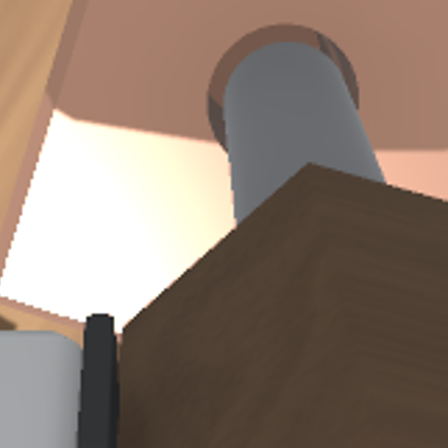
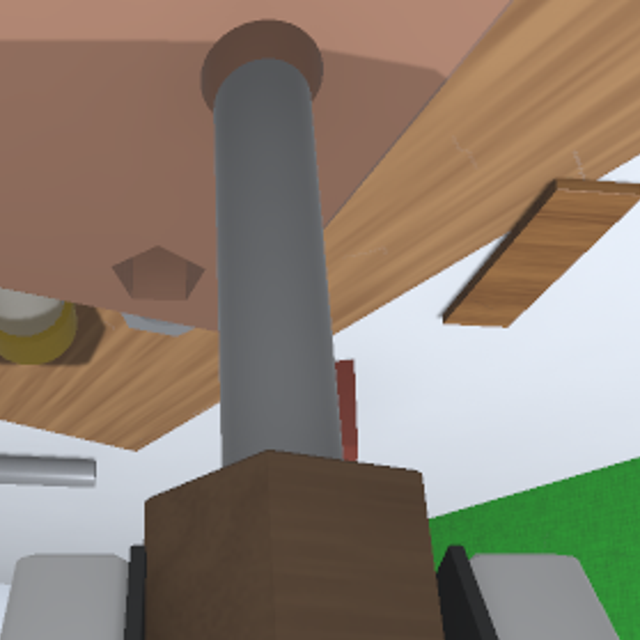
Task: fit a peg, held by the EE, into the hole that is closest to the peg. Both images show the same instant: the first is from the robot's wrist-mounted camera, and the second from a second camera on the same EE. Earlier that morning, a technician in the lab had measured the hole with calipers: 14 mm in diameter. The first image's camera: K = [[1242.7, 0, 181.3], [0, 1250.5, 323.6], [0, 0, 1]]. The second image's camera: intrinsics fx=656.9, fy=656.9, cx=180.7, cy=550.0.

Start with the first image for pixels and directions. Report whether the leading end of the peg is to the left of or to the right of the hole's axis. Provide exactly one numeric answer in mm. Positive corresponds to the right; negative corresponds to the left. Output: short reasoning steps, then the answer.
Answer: Tip at (285, 103), hole at (283, 102)
Gap along the axis ≈ 3.4 mm
Pushed straight in, it lands at (281, 97)
Its miss has a component of 1.3 px to the left
Scale that way ≈ 10.86 px/mm
Offset = 1.3 / 10.86 = 0.1 mm
Final answer: -0.1
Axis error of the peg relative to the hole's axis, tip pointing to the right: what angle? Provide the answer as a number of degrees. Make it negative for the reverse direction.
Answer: 1
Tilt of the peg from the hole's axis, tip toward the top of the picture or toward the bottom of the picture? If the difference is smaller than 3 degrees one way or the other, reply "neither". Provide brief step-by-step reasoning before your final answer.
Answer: Tip at (285, 103)
50 mm back along its center line: (354, 382)
If it were straight, that would be at (377, 271)
The difference has a component of 113.6 px toward the bottom of the picture
At about 18.06 px/mm, that's 113.6 / 18.06 = 6.3 mm
Its back end leans asin(6.3 / 50) = 7° that way, so its tip points toward the top of the picture
Final answer: up
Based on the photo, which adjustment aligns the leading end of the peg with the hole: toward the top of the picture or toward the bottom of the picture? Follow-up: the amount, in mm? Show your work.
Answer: Tip at (285, 103), hole at (283, 102)
Gap along the axis ≈ 3.4 mm
Pushed straight in, it lands at (281, 97)
Its miss has a component of 5.0 px toward the top of the picture
Scale that way ≈ 10.97 px/mm
Offset = 5.0 / 10.97 = 0.5 mm
Final answer: down, 0.5 mm
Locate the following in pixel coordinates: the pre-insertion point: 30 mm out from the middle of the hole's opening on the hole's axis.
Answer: (323, 176)
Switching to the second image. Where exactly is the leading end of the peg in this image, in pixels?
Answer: (261, 108)
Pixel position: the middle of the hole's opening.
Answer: (261, 80)
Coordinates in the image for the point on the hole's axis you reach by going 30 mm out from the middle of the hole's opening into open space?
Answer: (263, 316)
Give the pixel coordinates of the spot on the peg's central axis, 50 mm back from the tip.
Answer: (284, 512)
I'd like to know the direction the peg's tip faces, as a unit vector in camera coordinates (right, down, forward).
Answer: [0.00, -0.95, 0.33]
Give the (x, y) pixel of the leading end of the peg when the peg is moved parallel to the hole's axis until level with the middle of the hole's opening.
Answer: (261, 83)
